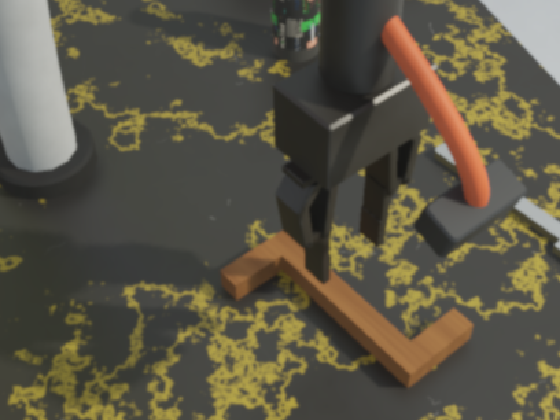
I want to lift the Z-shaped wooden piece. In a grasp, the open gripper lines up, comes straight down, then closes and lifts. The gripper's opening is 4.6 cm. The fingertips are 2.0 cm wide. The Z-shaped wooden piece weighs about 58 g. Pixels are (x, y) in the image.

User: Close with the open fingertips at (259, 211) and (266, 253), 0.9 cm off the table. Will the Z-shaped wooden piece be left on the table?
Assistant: Yes
